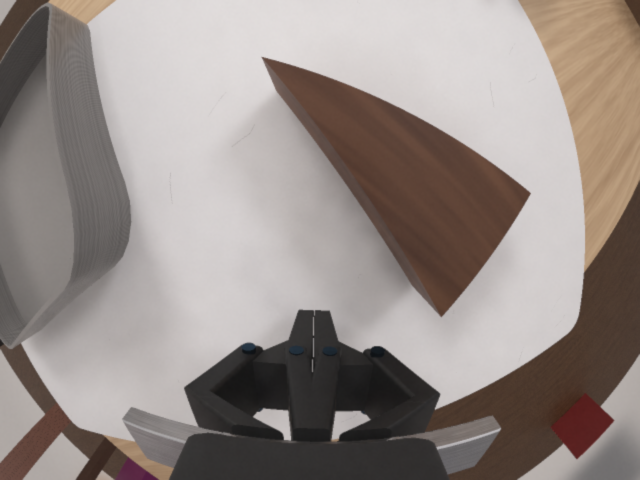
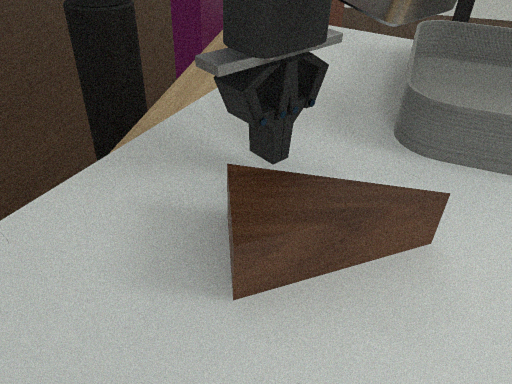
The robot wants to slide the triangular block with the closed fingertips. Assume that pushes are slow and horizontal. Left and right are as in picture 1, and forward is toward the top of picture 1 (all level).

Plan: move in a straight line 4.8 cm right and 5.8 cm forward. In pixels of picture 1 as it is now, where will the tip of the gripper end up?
(428, 201)

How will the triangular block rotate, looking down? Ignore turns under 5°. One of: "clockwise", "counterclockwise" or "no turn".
counterclockwise

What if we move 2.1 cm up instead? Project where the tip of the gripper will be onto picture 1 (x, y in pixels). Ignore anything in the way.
(312, 360)

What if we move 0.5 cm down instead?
(313, 325)

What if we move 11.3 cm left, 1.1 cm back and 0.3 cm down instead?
(122, 327)

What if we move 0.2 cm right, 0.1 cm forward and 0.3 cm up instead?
(317, 333)
